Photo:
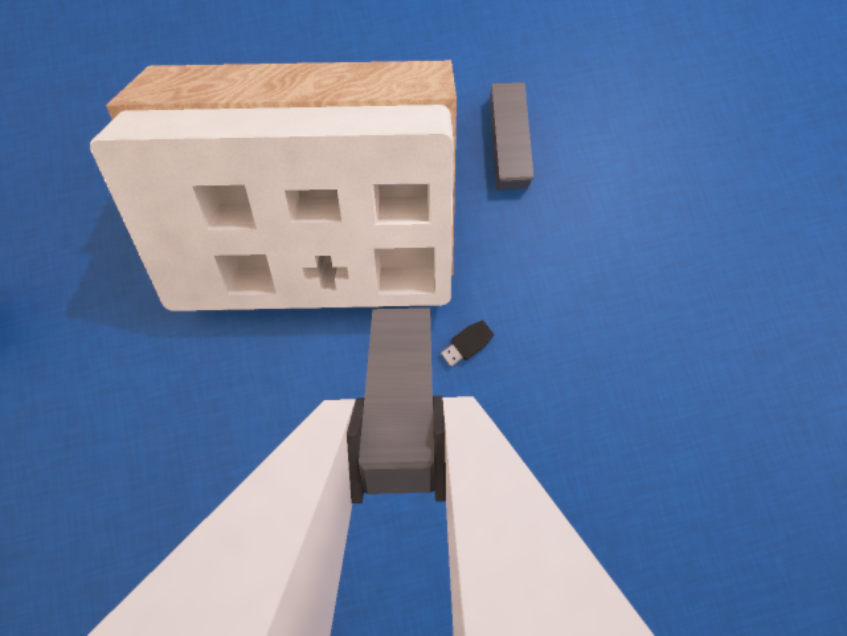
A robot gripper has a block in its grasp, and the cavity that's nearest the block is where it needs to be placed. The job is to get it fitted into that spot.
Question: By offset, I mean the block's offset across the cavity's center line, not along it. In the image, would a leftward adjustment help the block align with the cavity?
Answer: Yes

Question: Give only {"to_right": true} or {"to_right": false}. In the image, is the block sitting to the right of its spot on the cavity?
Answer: {"to_right": true}
